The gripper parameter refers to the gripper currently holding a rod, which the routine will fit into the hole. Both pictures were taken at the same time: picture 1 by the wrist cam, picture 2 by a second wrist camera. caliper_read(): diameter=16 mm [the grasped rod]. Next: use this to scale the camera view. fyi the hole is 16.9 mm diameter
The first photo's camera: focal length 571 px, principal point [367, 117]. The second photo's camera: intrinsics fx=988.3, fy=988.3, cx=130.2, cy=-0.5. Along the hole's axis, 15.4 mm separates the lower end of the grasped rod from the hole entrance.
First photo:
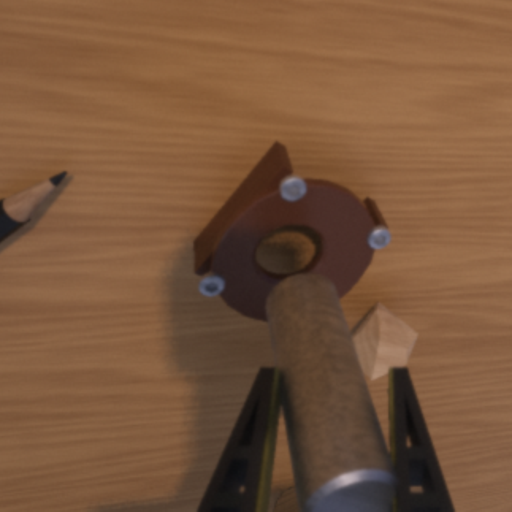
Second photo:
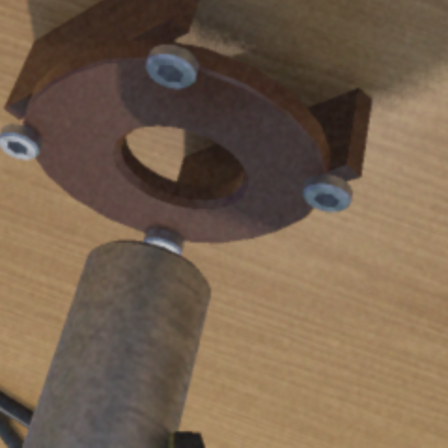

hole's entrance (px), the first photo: [290, 255]
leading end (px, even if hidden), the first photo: [301, 298]
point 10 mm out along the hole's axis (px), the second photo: [161, 233]
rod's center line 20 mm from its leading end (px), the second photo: [103, 430]
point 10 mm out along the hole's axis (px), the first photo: [297, 282]
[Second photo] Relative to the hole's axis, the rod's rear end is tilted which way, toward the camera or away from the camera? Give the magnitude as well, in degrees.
0°
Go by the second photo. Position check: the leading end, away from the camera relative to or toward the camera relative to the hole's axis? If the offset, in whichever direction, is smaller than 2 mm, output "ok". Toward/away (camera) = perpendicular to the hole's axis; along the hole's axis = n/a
ok
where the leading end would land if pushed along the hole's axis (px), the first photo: [290, 255]
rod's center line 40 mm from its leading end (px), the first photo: [342, 468]
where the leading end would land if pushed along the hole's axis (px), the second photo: [179, 169]
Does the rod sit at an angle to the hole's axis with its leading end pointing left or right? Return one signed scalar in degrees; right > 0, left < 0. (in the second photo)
0
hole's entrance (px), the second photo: [179, 169]
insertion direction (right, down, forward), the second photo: [0.27, -0.71, 0.65]
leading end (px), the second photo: [150, 271]
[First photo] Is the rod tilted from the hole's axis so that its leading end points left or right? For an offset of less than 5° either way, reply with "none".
none
